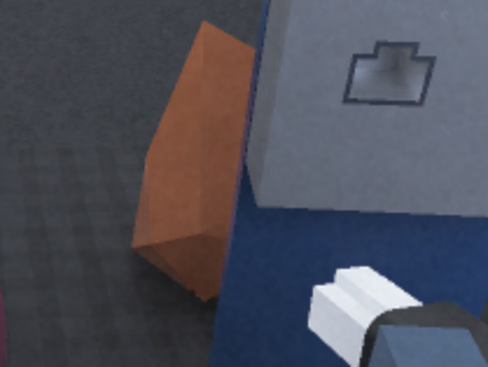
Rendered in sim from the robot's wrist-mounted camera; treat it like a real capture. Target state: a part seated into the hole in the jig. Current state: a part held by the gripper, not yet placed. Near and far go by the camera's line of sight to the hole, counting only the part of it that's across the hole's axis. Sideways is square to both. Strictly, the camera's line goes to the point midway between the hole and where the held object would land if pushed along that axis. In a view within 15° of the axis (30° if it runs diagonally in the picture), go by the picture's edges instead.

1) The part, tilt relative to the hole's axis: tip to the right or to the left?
left
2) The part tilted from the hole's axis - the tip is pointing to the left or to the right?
left
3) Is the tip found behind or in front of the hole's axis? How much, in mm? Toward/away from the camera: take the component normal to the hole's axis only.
10 mm behind
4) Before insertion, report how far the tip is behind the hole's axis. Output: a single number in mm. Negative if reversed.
10
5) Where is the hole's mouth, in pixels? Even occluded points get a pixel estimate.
(388, 80)
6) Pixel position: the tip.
(345, 301)
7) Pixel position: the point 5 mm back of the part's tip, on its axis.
(364, 316)
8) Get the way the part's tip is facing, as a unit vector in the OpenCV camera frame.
[-0.26, -0.44, 0.86]
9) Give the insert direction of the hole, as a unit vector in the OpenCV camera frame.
[0.07, -0.58, 0.81]
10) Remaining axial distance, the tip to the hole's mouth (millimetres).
39 mm
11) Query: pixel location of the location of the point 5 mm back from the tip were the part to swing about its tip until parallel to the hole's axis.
(352, 320)
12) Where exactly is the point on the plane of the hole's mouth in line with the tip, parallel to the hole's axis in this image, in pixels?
(302, 181)
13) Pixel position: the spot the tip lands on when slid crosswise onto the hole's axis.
(458, 185)
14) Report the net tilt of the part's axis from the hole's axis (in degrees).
20
